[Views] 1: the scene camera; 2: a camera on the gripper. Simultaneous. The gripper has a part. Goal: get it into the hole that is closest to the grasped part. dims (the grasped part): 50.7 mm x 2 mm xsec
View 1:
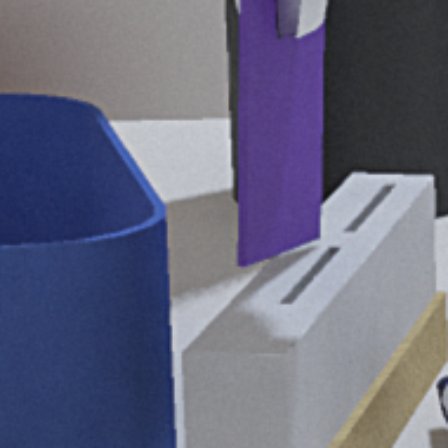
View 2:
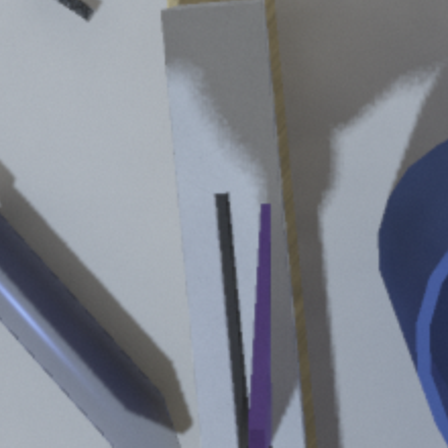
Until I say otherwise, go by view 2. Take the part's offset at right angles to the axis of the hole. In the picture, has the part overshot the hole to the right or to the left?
It has overshot to the right.

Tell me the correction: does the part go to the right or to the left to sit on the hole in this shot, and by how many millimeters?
To the left, 6.5 millimeters

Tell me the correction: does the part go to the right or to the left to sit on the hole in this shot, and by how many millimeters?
To the left, 6.5 millimeters

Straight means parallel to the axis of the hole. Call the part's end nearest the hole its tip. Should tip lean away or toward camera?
away

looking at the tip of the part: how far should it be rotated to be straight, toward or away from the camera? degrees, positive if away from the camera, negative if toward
+7°

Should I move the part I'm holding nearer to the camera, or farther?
I should move it farther.

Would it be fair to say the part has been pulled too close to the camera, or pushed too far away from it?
pulled

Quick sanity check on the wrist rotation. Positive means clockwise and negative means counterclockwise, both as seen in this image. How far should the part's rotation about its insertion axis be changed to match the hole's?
-5°

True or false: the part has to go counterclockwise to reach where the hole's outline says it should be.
True.
